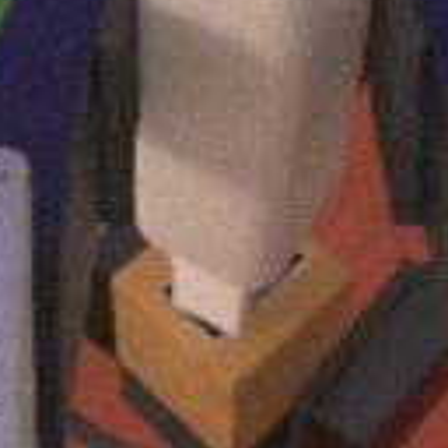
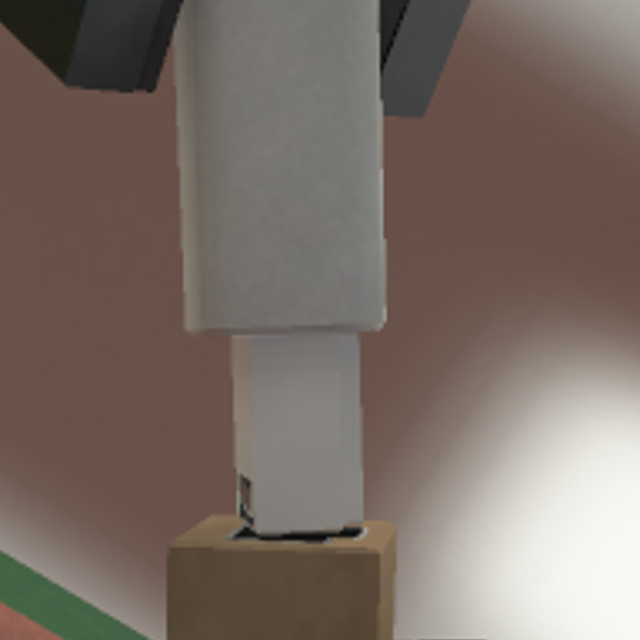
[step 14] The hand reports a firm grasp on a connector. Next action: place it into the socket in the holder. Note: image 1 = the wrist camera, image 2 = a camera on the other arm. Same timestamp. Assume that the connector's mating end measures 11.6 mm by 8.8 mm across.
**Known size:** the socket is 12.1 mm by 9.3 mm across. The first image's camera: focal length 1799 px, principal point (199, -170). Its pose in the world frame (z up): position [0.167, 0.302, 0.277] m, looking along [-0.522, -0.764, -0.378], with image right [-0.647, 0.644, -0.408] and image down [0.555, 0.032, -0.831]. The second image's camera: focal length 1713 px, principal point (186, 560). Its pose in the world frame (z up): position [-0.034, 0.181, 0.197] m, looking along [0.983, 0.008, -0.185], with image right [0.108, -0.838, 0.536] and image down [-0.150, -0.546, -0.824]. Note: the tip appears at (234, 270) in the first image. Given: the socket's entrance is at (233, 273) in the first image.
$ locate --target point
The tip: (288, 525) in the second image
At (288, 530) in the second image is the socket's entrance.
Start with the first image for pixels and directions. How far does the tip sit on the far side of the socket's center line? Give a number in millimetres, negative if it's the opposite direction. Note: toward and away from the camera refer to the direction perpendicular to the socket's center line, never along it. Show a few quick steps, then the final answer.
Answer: The first image: tip at (234, 270), socket at (233, 273)
The second image: tip at (288, 525), socket at (288, 530)
Let g be the gap along the axis, d the offset away from the first image's camera, and s the offset to the right in the first image
s ≈ 0.0 mm
In the first image it looks 0.3 mm out along the axis: 0.5 g + 0.87 d = 0.3
In the second image it looks 0.4 mm out along the axis: 0.99 g - 0.11 d - 0.08 s = 0.4
Solving: g = 0.4 mm, d = 0.1 mm
Answer: 0.1
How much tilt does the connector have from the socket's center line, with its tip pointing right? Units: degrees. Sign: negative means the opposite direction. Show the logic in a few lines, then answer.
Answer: Tip at (234, 270)
30 mm back along its center line: (250, 93)
If it were straight, that would be at (237, 80)
The difference has a component of 13.3 px right
At about 12.31 px/mm, that's 13.3 / 12.31 = 1.1 mm
Its rear end leans asin(1.1 / 30) = 2° that way, so its tip points left
Answer: -2
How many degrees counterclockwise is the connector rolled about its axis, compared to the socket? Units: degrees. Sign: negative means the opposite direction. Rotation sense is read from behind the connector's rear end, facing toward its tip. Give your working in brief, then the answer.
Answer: Across its tip, its midline runs from (192, 249) to (275, 292)
Matched to the socket, that would run from (200, 239) to (267, 302)
So it's rolled about 16° counterclockwise
Answer: 16
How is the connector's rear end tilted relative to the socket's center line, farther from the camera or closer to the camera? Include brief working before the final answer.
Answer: If it were straight, the connector would be seen about 30° from end-on
It's seen about 28° from end-on
Its rear end leans 30 - 28 = 2° closer to the camera, so its tip points farther from the camera
Answer: closer
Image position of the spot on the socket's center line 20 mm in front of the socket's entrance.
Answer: (235, 153)
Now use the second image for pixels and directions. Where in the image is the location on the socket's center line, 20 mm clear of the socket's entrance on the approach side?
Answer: (293, 273)
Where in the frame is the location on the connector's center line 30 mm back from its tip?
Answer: (275, 135)
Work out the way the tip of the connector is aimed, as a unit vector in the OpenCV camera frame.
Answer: [0.04, 0.99, 0.14]
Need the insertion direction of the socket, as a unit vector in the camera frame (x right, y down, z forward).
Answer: [-0.01, 0.99, 0.15]
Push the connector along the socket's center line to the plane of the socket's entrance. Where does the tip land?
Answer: (288, 530)
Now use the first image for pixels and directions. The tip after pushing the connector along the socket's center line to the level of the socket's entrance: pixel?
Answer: (234, 273)
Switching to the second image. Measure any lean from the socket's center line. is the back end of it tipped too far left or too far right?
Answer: left
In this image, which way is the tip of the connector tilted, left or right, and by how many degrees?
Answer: Right, 3 degrees
